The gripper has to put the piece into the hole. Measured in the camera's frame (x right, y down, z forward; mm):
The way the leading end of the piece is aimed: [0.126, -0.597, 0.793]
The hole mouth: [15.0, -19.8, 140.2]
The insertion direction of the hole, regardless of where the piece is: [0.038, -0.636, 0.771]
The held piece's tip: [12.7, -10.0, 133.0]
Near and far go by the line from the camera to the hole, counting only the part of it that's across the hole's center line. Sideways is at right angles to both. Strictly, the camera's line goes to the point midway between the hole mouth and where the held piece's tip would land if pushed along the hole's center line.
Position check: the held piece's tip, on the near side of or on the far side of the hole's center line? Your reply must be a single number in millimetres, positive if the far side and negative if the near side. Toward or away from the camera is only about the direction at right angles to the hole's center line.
3

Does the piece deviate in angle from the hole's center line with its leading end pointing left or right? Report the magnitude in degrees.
Right, 5 degrees

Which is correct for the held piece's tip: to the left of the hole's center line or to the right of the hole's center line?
Left

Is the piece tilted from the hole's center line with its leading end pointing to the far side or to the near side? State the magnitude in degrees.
Far side, 3 degrees
